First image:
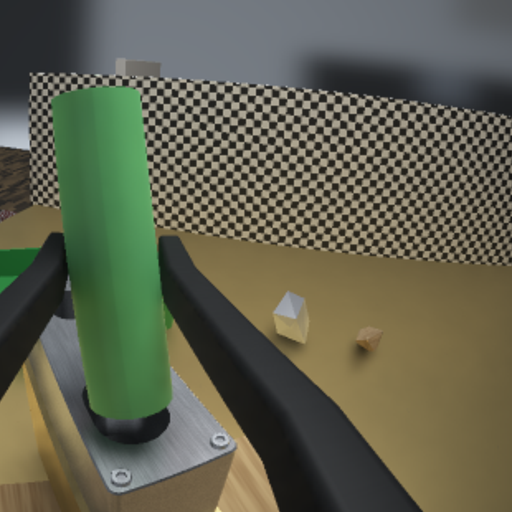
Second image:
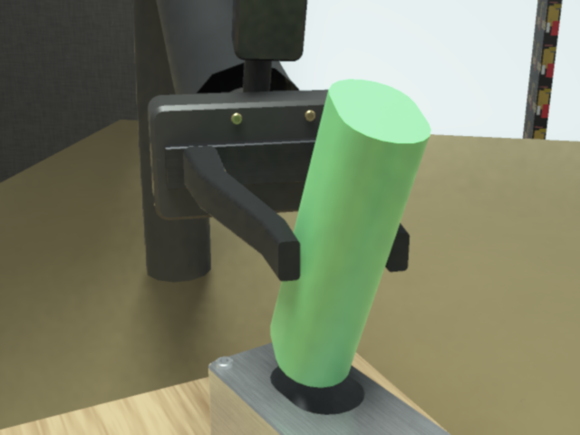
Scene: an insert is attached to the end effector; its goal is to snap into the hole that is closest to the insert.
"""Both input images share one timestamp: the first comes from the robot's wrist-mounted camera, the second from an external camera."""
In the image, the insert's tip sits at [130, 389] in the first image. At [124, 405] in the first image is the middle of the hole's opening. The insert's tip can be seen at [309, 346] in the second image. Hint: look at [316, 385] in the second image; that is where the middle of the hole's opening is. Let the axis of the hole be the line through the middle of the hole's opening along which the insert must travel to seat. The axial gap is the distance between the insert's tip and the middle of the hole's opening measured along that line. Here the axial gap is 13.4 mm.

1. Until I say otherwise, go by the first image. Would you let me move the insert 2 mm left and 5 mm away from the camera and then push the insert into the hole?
Not yet. Tilt the insert's upper end 8 degrees right and 17 degrees toward the camera, pivoting on its tip. Turn it 22 degrees counterclockwise, as seen from its upper end. Then make that move, and slide it straight in.
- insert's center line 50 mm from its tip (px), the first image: [112, 249]
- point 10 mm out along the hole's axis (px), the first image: [125, 387]
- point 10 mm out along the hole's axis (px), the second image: [317, 360]
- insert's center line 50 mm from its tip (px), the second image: [341, 237]
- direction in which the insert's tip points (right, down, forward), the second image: [-0.19, 0.81, 0.56]
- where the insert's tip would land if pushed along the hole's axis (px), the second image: [309, 378]
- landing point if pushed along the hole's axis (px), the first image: [129, 414]

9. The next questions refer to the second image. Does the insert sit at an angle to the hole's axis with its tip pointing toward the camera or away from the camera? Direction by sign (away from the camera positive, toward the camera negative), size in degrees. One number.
+15

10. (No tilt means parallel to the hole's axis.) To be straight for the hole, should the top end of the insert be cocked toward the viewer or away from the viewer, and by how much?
Away from the viewer, 15°

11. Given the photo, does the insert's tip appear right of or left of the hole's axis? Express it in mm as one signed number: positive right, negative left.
-3

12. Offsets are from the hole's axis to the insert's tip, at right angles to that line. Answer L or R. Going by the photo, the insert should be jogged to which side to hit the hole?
R
